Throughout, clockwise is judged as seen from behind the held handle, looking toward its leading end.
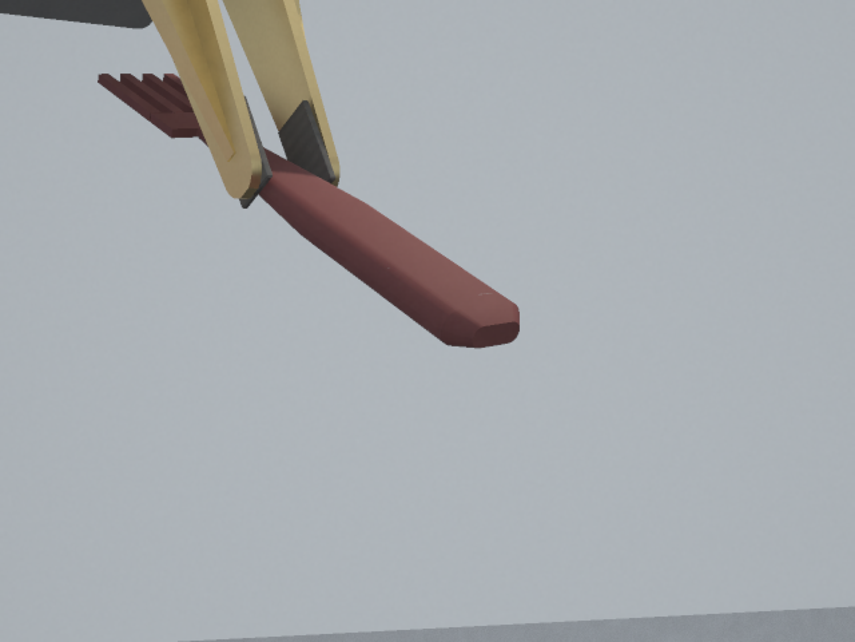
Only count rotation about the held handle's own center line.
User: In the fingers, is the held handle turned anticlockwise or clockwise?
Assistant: Clockwise
